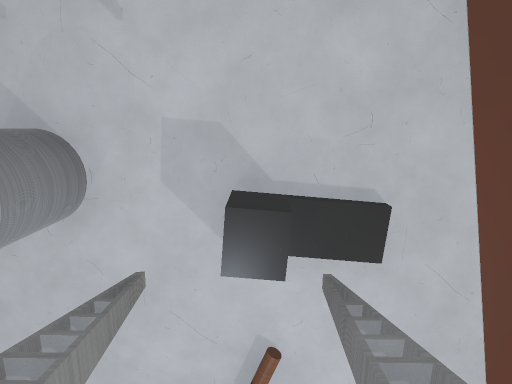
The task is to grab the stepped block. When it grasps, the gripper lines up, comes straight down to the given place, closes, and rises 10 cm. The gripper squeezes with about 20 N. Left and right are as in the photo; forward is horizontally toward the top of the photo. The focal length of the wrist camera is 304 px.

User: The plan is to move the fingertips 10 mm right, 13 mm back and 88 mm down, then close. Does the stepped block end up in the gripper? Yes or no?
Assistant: Yes
